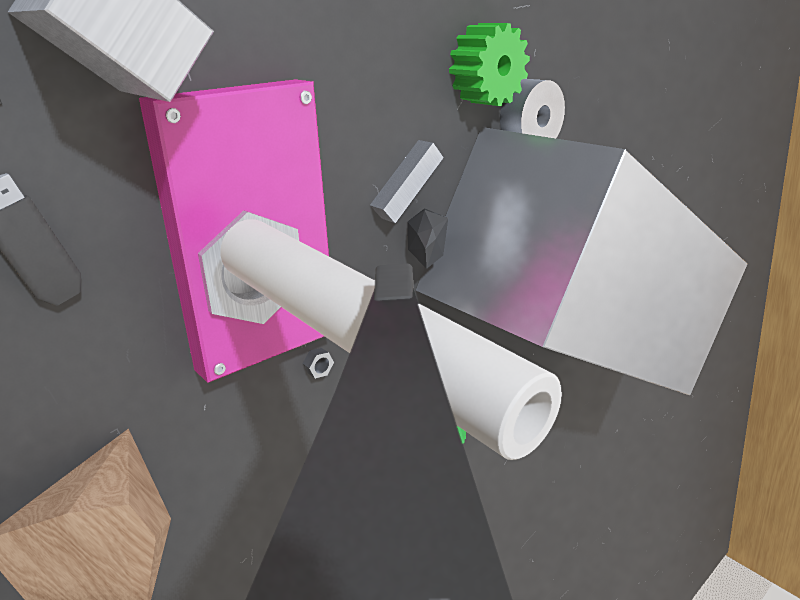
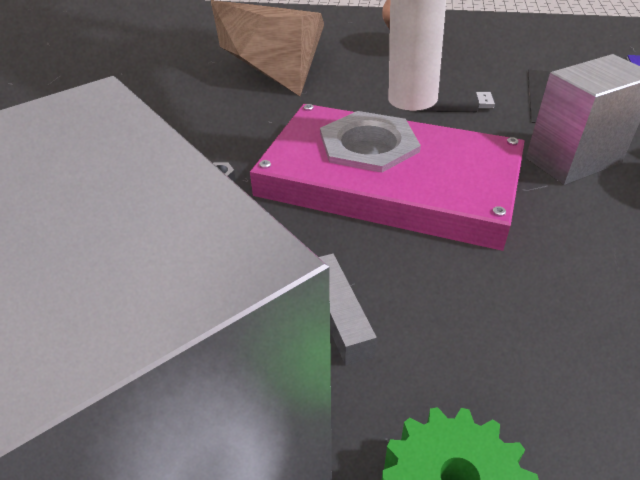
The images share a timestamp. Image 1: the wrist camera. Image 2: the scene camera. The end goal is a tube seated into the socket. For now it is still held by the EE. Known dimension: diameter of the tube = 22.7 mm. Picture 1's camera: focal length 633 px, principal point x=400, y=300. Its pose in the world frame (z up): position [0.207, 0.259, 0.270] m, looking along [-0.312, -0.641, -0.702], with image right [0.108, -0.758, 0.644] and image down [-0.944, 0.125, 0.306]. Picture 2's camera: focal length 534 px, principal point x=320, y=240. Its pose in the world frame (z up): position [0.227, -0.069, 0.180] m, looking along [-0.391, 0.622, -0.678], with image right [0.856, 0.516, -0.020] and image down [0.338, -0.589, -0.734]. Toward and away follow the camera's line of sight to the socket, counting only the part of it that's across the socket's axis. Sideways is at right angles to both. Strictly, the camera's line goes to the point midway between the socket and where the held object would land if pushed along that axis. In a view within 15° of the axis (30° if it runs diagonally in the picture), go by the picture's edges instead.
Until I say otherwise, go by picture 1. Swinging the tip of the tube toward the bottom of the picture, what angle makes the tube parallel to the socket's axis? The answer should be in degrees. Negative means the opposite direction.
+2
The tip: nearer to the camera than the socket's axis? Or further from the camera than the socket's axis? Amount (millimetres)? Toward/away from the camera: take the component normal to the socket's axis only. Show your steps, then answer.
Picture 1: tip at x=248, y=248, socket at x=256, y=270
Picture 2: tip at x=412, y=98, socket at x=369, y=136
Let g be the gap along the axis, d the offset away from picture 1's camera, and s the offset downward in picture 1
s ≈ -6.2 mm
In picture 1 it looks -6.6 mm out along the axis: 0.54 g + 0.84 d + 0.02 s = -6.6
In picture 2 it looks 18.1 mm out along the axis: 0.85 g - 0.29 d + 0.44 s = 18.1
Solving: g = 17.9 mm, d = -19.2 mm
Answer: 19.2 mm nearer
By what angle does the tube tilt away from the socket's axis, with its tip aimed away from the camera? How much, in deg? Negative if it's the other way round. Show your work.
Tip at x=248, y=248
50 mm back along its center line: x=323, y=293
If it were straight, that would be at x=321, y=286
The difference has a component of 4.7 px further from the camera
At about 2.42 px/mm, that's 4.7 / 2.42 = 1.9 mm
Its back end leans asin(1.9 / 50) = 2° that way, so its tip points nearer to the camera
Answer: -2
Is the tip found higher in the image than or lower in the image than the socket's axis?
higher
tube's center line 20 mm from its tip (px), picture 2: x=415, y=56
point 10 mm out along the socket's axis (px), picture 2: x=369, y=118
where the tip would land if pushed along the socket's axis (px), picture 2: x=409, y=131
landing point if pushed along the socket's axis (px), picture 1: x=226, y=237
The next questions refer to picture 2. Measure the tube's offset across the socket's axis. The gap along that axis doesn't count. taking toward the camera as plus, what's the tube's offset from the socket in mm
-6.4 mm
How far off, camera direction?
6.4 mm too far from the camera.
